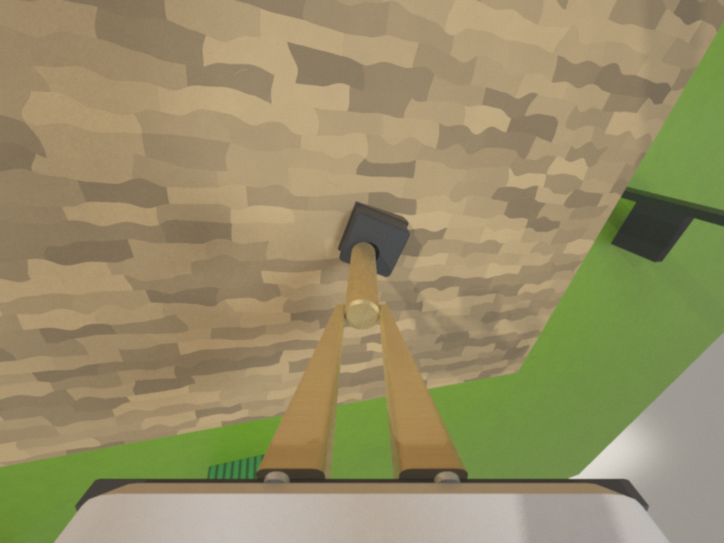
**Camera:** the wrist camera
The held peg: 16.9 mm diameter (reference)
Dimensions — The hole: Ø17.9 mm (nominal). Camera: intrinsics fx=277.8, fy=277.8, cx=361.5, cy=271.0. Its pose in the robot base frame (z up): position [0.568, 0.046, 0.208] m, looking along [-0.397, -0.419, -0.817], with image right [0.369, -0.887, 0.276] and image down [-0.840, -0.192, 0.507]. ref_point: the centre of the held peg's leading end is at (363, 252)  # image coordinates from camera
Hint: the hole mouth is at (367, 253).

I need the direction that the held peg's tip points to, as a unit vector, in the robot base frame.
[0.00, -0.31, -0.95]
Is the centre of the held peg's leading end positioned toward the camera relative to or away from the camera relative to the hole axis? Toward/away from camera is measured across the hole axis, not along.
Toward
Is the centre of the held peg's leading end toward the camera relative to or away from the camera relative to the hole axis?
Toward
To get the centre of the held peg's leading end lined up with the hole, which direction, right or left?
Right
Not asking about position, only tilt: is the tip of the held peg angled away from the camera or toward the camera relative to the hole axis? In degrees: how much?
0°
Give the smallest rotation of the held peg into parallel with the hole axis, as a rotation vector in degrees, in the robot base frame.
[0, 0, 0]
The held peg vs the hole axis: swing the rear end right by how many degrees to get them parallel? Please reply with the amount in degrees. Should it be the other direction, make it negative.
0
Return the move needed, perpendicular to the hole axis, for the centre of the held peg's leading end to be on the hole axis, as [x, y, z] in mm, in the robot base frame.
[-1.2, -3.8, 1.2]
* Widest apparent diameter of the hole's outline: 24 px
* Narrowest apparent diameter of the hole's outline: 22 px
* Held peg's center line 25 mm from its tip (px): (362, 266)
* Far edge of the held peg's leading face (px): (363, 261)
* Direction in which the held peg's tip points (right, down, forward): [0.01, -0.43, 0.91]
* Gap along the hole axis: 5.2 mm
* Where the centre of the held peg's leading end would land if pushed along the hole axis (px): (363, 250)
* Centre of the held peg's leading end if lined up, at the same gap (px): (367, 255)
